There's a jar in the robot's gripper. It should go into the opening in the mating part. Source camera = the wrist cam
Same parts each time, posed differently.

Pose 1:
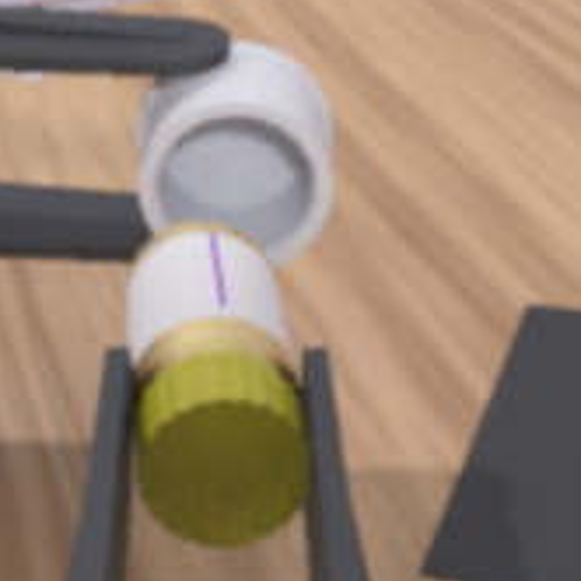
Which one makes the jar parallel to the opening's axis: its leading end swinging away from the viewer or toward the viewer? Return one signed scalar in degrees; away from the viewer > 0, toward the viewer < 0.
-4

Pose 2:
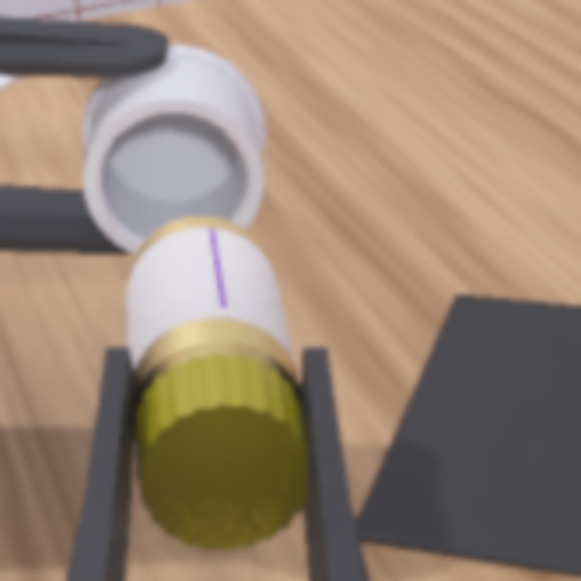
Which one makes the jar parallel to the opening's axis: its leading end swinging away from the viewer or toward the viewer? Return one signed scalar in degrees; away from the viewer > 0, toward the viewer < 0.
-2

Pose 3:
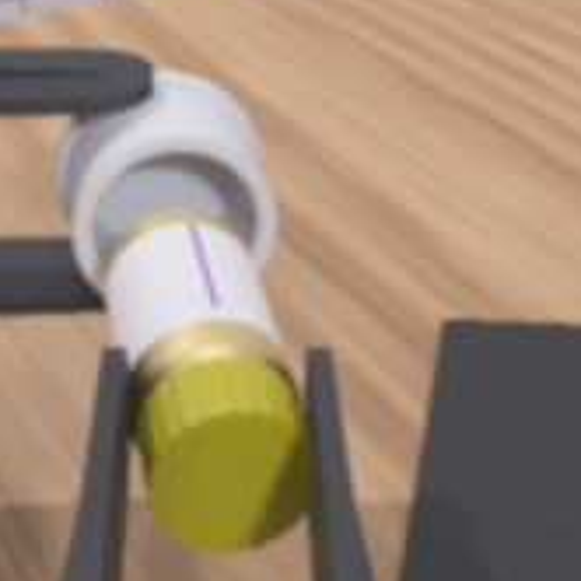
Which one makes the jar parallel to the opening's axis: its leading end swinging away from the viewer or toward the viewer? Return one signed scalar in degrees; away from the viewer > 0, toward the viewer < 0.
0

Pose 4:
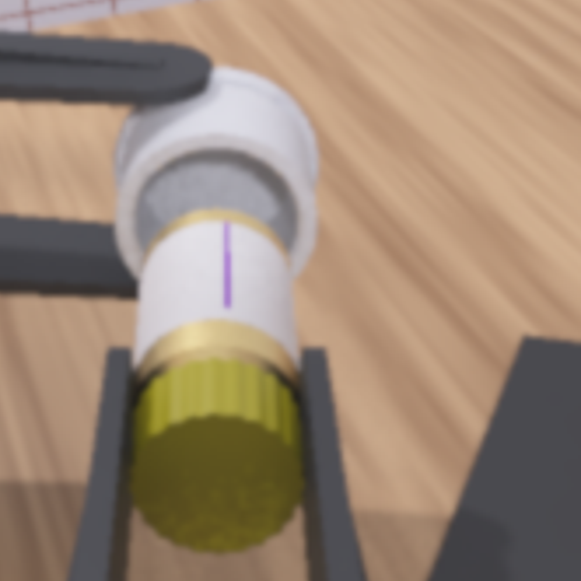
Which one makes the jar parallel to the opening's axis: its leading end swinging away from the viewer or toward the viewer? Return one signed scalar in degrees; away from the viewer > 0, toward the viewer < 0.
0
